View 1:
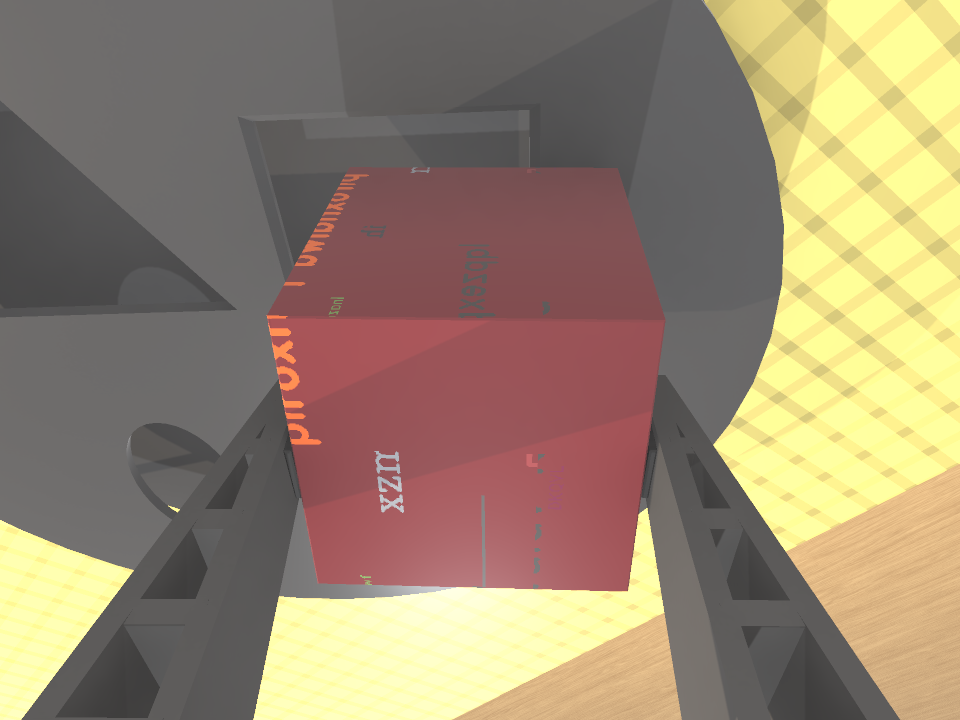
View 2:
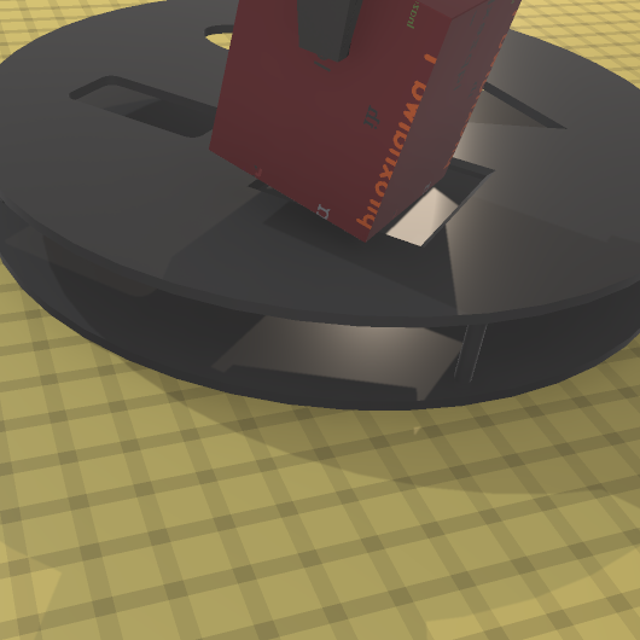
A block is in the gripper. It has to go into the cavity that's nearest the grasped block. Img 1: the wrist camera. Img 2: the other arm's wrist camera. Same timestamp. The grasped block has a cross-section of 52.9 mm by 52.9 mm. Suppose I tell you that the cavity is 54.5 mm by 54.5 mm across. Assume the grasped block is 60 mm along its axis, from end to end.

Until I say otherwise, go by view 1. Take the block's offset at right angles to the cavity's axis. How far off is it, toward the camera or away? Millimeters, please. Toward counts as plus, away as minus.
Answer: -5.4 mm
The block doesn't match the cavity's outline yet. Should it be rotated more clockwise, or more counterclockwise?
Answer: It should be rotated more counterclockwise.
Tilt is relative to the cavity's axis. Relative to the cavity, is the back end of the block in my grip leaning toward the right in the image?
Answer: No
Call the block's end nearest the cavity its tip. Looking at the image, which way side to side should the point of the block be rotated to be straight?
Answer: Left
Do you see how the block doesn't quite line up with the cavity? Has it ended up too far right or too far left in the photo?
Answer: It's ended up too far right.
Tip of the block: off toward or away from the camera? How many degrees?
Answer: Away, 11°
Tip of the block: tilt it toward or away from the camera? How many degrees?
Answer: Toward, 11°
